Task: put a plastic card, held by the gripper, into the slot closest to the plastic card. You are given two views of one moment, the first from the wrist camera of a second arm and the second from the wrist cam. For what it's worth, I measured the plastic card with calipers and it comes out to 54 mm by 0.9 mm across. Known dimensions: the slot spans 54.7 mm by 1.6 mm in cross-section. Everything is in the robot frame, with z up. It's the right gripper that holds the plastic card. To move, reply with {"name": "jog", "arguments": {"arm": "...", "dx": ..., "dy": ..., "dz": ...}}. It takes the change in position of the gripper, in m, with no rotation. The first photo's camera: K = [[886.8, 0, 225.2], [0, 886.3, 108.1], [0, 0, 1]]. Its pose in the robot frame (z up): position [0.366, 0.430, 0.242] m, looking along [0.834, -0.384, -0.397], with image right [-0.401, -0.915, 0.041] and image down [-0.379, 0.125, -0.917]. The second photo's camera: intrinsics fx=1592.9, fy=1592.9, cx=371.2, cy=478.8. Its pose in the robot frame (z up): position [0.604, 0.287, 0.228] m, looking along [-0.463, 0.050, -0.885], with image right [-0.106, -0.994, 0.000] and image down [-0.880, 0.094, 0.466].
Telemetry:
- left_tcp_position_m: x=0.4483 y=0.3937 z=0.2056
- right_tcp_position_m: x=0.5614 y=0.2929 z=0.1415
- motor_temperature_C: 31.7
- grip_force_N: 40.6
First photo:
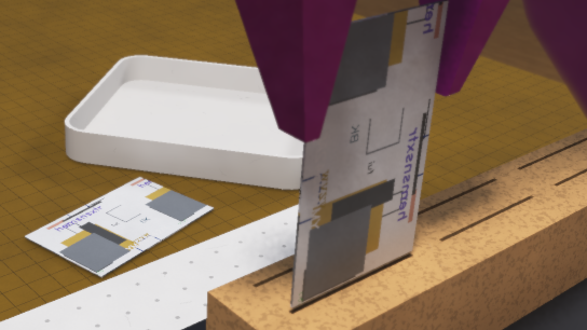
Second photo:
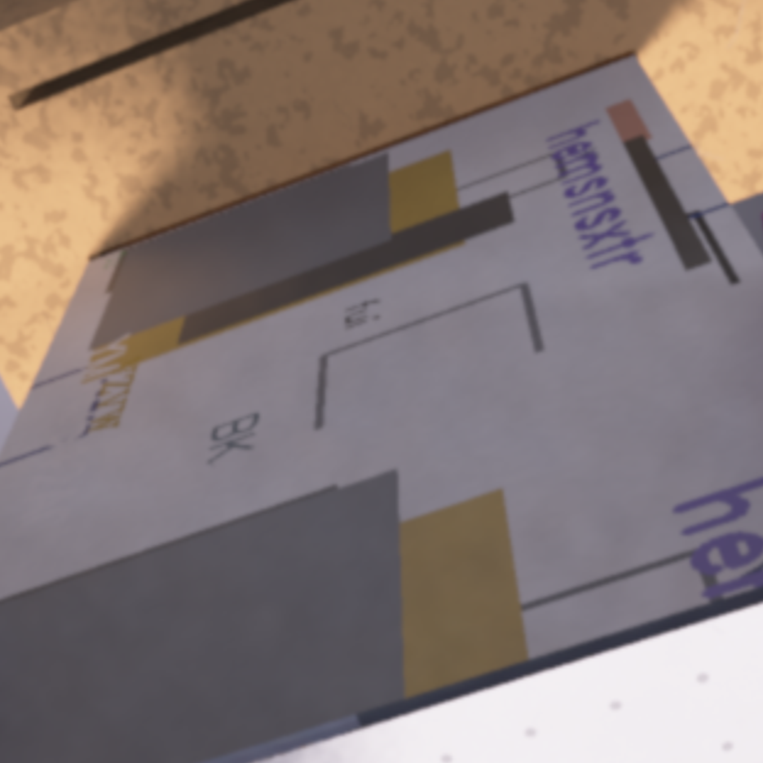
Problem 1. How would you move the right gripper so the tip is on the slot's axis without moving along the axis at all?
{"name": "jog", "arguments": {"arm": "right", "dx": -0.0002, "dy": 0.0000, "dz": 0.0000}}
